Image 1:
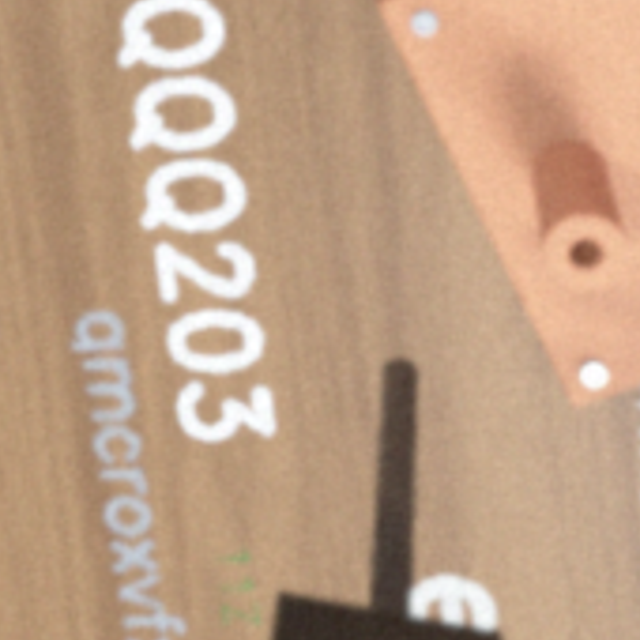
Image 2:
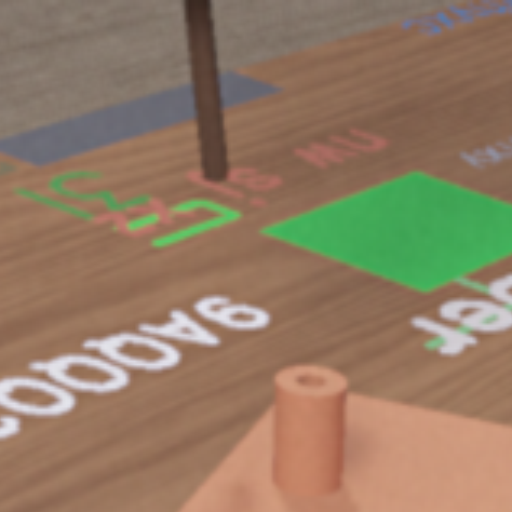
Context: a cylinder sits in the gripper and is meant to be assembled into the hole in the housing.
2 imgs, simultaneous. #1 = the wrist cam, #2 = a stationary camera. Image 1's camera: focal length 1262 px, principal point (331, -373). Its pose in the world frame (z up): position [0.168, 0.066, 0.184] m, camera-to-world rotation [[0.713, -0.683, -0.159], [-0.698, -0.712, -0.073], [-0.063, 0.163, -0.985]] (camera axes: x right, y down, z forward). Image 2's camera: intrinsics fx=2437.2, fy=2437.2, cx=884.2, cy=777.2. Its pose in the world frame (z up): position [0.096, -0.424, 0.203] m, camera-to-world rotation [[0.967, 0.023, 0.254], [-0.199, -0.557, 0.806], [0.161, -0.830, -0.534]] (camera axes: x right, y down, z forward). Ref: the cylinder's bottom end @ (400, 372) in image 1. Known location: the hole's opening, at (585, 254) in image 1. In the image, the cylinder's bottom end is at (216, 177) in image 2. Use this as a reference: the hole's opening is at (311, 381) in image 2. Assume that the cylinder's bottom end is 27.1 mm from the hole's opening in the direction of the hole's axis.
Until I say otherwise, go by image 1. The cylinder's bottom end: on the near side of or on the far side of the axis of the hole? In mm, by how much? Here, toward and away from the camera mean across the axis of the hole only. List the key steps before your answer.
Image 1: leading end at (400, 372), hole at (585, 254)
Image 2: leading end at (216, 177), hole at (311, 381)
Let g be the gap along the axis, d the offset away from image 1's camera, and s the offset to the right in image 1
s ≈ -25.1 mm
In image 1 it looks 9.3 mm out along the axis: 0.59 g + 0.8 d + 0.09 s = 9.3
In image 2 it looks 32.7 mm out along the axis: 0.91 g - 0.34 d - 0.25 s = 32.7
Solving: g = 27.0 mm, d = -5.5 mm
Final answer: near side, 5.5 mm

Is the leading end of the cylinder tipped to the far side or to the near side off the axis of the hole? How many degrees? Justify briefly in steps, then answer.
If it were straight, the cylinder would be seen about 40° from end-on
It's seen about 47° from end-on
Its back end leans 47 - 40 = 7° to the far side, so its leading end points to the near side
Final answer: near side, 7°
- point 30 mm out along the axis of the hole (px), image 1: (620, 422)
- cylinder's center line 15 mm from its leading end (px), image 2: (206, 91)
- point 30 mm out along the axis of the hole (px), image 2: (317, 212)
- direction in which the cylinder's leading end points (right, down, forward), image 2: [-0.07, 0.79, 0.62]
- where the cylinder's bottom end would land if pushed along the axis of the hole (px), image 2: (213, 326)
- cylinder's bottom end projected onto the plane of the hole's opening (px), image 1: (402, 228)
